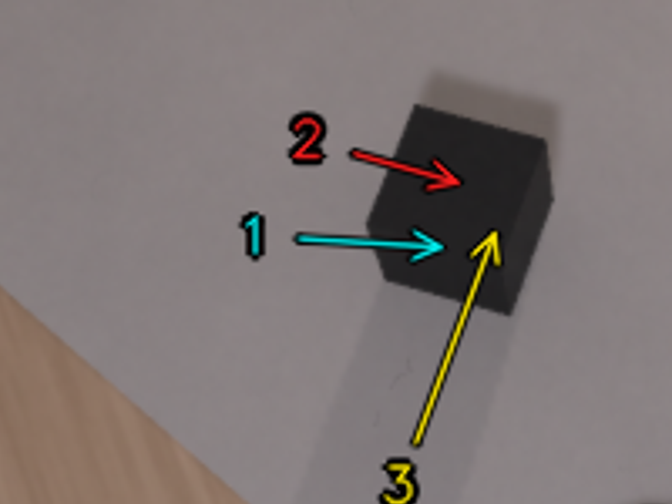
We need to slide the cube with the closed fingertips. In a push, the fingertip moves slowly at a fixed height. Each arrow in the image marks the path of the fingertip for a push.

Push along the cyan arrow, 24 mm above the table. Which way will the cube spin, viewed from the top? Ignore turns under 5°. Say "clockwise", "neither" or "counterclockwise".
counterclockwise
